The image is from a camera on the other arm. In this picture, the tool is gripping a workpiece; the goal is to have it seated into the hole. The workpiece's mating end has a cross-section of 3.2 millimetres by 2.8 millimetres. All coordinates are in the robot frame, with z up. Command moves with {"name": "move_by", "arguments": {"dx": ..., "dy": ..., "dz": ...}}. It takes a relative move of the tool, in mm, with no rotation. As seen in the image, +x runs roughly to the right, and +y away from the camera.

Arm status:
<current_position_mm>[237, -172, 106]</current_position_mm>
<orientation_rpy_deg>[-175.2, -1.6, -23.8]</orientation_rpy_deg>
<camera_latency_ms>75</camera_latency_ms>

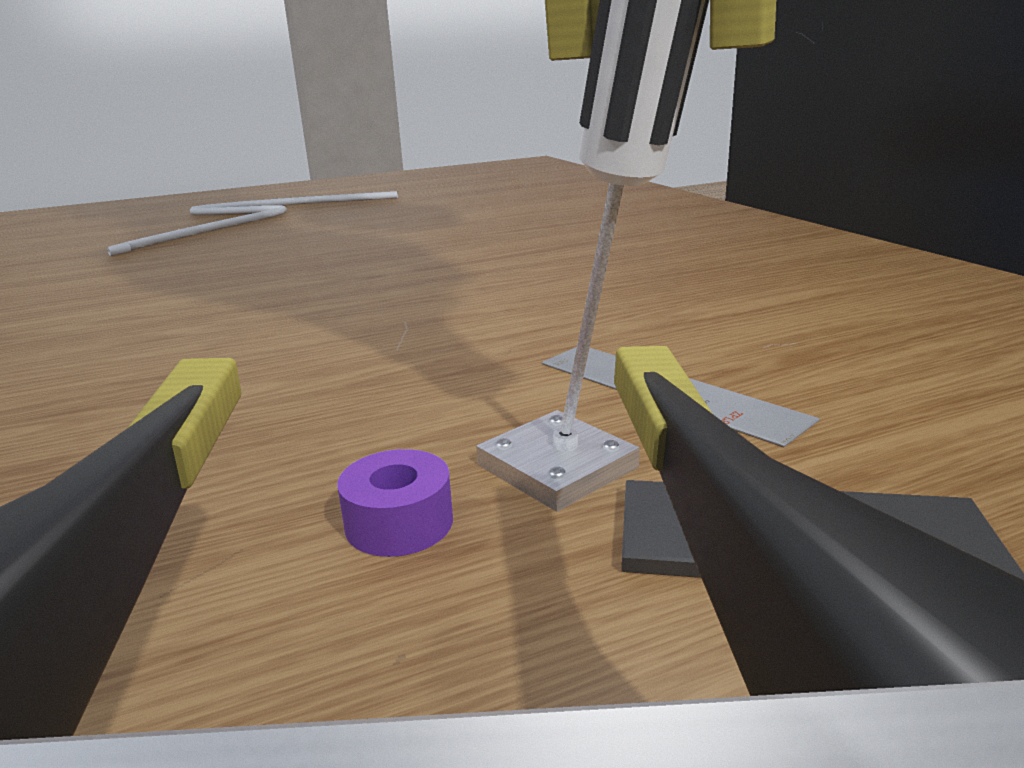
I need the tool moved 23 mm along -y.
{"name": "move_by", "arguments": {"dx": 0, "dy": -23, "dz": 0}}
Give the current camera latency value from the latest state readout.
75 ms
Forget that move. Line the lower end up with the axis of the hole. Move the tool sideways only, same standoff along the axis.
{"name": "move_by", "arguments": {"dx": 0, "dy": 0, "dz": 0}}
